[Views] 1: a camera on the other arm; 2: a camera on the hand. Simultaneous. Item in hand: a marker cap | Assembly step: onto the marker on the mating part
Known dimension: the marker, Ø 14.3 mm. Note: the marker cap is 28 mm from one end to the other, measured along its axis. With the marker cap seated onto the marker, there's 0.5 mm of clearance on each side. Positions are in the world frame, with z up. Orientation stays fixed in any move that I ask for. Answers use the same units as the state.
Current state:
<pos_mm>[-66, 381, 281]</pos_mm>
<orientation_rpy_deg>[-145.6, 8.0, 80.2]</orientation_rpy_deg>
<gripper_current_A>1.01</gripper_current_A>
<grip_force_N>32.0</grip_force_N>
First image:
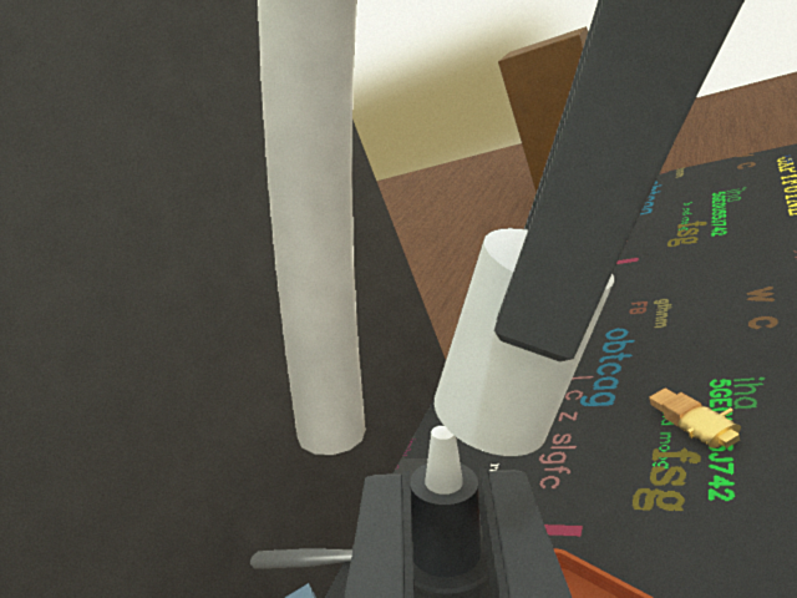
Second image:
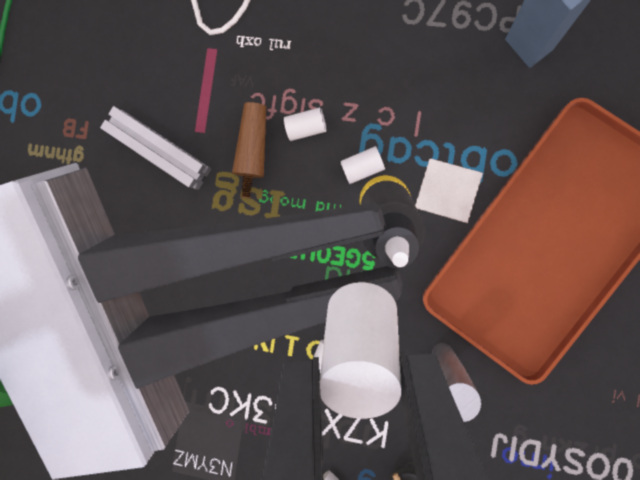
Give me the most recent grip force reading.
32.0 N
